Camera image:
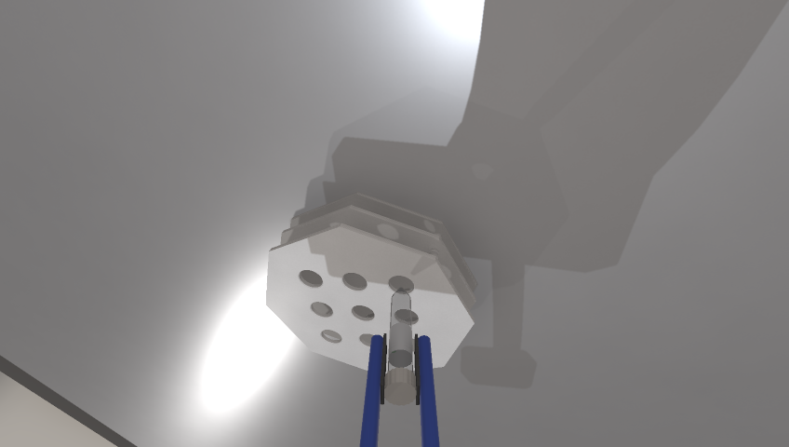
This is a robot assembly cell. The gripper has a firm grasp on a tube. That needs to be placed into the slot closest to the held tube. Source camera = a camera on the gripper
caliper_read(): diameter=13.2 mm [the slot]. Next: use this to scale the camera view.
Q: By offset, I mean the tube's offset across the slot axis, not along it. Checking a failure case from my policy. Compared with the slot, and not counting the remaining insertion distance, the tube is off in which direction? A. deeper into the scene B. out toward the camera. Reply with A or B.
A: B

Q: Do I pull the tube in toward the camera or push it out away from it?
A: Push it out away from the camera, 2.2 mm.

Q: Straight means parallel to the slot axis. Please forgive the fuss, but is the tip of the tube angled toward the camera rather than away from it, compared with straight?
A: No

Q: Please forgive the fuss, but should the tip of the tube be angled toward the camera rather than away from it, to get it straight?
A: Yes

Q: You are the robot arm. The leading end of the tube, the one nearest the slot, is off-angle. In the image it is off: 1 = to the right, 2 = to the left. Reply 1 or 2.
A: 2

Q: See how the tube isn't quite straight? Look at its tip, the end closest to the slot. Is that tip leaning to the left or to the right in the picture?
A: Left

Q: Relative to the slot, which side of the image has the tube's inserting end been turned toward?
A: Left
